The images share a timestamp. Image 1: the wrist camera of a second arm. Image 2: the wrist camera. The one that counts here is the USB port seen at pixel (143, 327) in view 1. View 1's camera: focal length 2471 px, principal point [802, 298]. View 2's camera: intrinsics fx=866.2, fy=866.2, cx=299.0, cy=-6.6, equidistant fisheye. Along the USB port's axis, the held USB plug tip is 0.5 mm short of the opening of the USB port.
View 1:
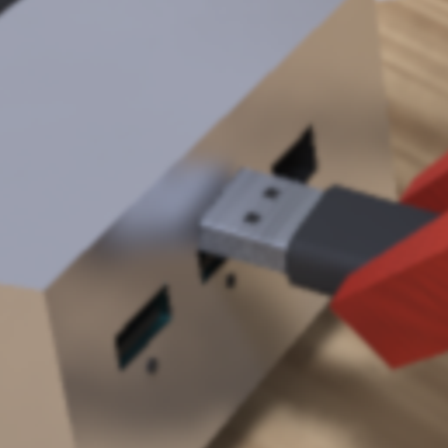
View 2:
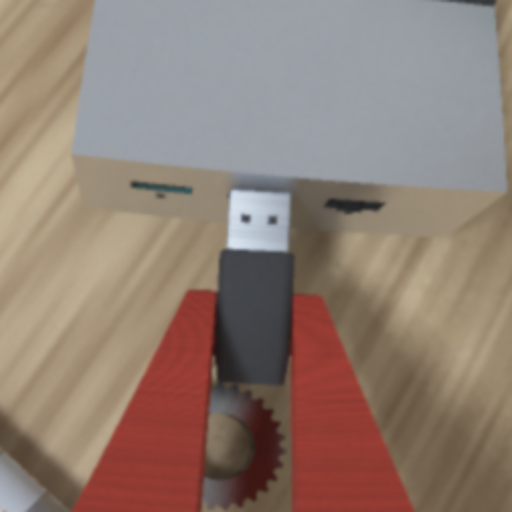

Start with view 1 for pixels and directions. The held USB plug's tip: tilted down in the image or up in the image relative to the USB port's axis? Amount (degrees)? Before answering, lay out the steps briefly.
Tip at [220, 207]
20 mm back along its center line: [370, 250]
If it were straight, that would be at [368, 229]
The difference has a component of 20.9 px down in the image
At about 8.19 px/mm, that's 20.9 / 8.19 = 2.6 mm
Its rear end leans asin(2.6 / 20) = 7° that way, so its tip points up in the image
Final answer: Up, 7 degrees
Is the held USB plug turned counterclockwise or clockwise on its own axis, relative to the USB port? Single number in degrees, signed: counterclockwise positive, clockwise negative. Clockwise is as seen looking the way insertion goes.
7
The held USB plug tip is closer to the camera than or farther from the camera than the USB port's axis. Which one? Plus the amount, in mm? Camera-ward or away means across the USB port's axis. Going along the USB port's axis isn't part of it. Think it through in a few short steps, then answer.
View 1: tip at [220, 207], USB port at [143, 327]
View 2: tip at [260, 192], USB port at [161, 187]
Let g be the gap along the axis, d the offset away from view 1's camera, and s the offset downward in view 1
s ≈ -15.7 mm
In view 1 it looks 6.5 mm out along the axis: 0.88 g + 0.48 d + 0.01 s = 6.5
In view 2 it looks 19.7 mm across the axis (right is positive): 0.82 d - 0.57 s = 19.7
Solving: g = 0.4 mm, d = 13.1 mm
Final answer: Farther, 13.1 mm
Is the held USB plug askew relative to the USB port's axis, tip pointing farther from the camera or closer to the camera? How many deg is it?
Closer, 6 degrees
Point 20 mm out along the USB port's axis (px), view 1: [297, 351]
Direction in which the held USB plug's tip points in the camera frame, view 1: [-0.95, -0.27, 0.14]
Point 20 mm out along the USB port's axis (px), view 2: [152, 283]
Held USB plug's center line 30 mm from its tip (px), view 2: [252, 341]
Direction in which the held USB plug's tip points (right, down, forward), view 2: [0.05, -0.94, 0.35]
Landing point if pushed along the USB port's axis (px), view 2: [260, 189]
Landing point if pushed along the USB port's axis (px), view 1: [216, 206]
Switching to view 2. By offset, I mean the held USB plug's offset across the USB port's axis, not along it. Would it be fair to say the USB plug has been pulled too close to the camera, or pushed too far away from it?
pulled
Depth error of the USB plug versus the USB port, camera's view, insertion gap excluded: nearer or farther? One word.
nearer
